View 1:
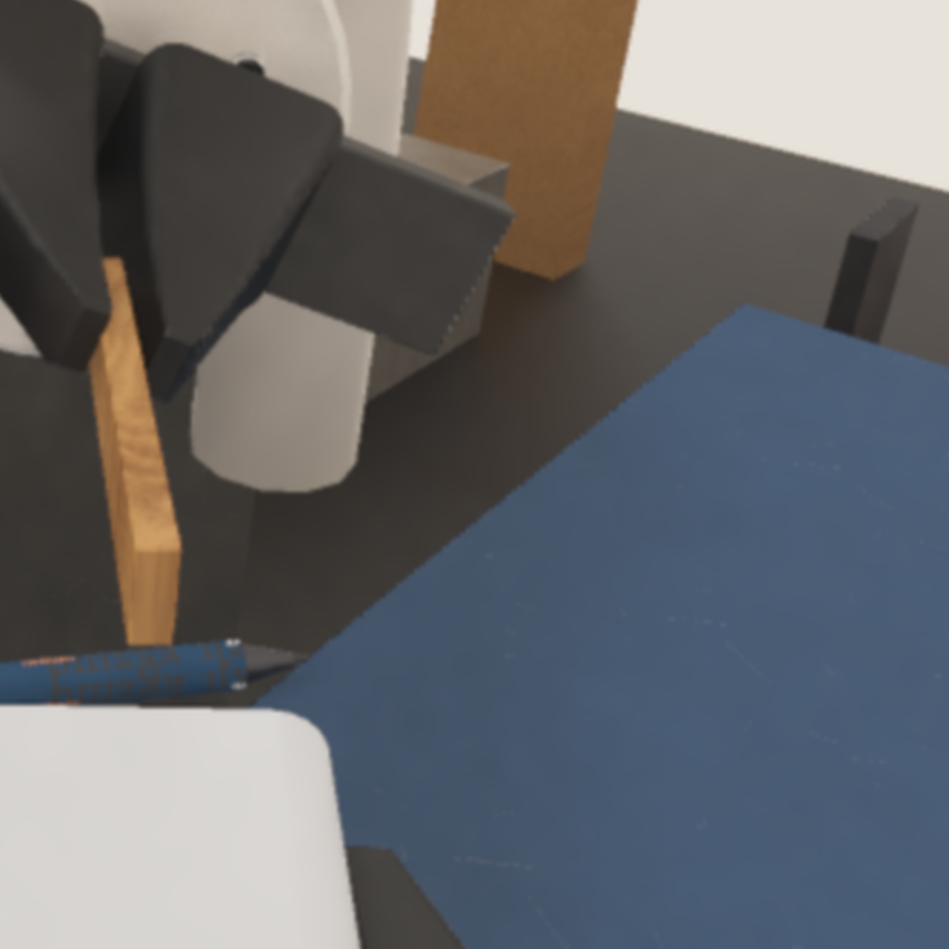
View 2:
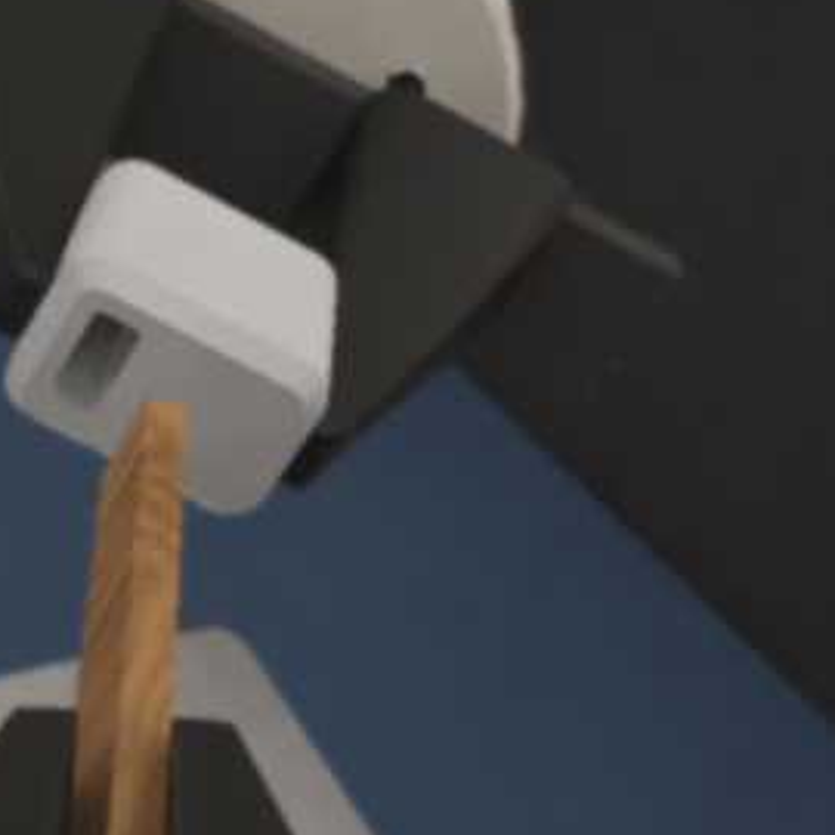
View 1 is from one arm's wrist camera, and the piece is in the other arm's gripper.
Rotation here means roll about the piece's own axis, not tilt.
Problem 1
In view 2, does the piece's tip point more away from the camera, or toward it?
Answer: away
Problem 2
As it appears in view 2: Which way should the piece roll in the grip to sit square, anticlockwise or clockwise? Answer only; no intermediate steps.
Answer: anticlockwise
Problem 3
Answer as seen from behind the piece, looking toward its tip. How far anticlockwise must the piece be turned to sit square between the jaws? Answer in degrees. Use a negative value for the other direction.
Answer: 21
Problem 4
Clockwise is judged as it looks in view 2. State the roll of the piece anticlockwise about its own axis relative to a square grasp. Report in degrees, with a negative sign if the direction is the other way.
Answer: -21
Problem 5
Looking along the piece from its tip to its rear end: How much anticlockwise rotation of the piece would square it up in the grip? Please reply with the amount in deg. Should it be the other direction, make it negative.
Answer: -21
